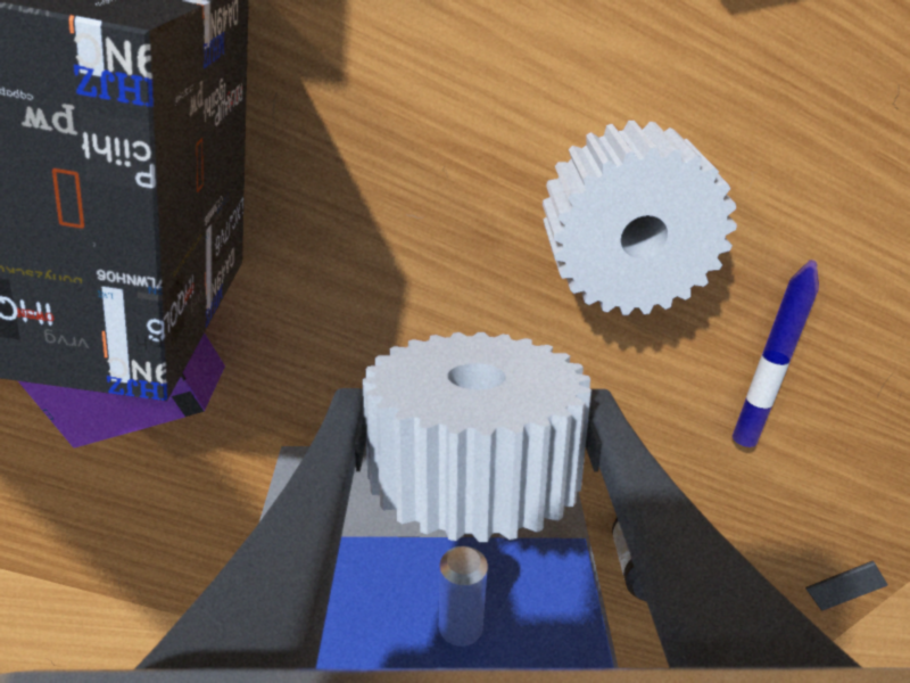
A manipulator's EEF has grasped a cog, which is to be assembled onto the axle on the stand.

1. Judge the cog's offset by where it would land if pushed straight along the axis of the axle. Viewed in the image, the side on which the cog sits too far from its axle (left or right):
Right

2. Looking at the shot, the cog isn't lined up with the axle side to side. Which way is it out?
Right

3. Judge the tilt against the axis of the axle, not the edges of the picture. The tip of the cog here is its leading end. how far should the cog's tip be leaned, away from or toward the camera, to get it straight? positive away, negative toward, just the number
+9°

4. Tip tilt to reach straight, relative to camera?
9° away from the camera.
